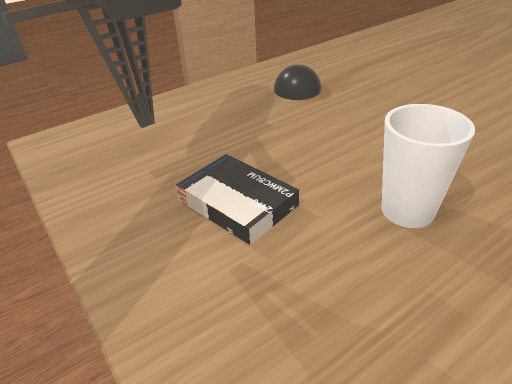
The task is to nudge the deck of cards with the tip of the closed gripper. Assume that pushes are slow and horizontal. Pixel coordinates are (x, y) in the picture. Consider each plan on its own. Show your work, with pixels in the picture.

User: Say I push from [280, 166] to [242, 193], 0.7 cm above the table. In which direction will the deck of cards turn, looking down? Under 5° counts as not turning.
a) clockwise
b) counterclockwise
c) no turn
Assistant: Center of mass: [236, 195]
Looking along the push, its line passes 0.1 cm left of the center of mass.
That leaves almost no lever to turn it.
Answer: c

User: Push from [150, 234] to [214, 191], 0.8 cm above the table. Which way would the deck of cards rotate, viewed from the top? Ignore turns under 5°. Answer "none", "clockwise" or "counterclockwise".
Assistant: Center of mass: [236, 195]
Looking along the push, its line passes 2.0 cm left of the center of mass.
Pushing on the left turns it clockwise.
Answer: clockwise

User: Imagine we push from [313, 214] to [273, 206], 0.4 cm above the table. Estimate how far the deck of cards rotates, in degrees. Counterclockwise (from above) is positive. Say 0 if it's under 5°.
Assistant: Center of mass: [236, 195]
The line of the push goes through the center of mass.
That leaves almost no lever to turn it.
Answer: 0

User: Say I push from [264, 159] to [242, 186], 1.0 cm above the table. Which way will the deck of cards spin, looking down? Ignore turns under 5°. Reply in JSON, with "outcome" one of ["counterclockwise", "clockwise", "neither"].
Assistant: Center of mass: [236, 195]
Looking along the push, its line passes 0.1 cm right of the center of mass.
That leaves almost no lever to turn it.
Answer: {"outcome": "neither"}

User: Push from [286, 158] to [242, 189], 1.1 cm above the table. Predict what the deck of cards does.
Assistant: Center of mass: [236, 195]
The line of the push goes through the center of mass.
That leaves almost no lever to turn it.
Answer: It slides along with almost no turn.
